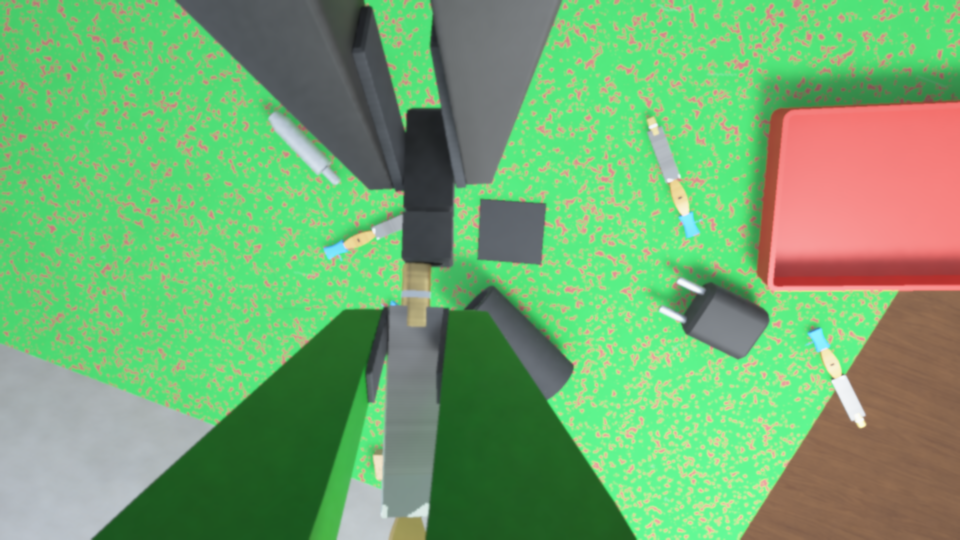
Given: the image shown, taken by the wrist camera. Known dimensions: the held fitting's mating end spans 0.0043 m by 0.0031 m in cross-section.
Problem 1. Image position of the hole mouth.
[427, 264]

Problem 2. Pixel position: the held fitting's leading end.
[416, 265]

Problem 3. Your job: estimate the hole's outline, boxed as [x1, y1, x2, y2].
[412, 262, 443, 266]

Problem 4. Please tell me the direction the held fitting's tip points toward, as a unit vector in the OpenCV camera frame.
[0.01, -0.99, 0.17]

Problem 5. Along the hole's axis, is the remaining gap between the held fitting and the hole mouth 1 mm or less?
yes

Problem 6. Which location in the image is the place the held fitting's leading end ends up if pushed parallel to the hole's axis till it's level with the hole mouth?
[417, 264]

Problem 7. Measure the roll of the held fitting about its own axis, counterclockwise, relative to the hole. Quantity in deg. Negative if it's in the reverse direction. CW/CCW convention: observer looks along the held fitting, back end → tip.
-13.8

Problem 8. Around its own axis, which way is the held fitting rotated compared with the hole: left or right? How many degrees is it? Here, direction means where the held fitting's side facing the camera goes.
right, 13.8 degrees

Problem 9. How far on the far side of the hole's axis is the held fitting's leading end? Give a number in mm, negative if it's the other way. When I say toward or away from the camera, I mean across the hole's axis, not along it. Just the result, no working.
0.2

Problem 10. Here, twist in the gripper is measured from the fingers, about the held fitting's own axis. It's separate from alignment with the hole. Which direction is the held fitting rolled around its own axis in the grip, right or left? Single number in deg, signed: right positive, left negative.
13.8
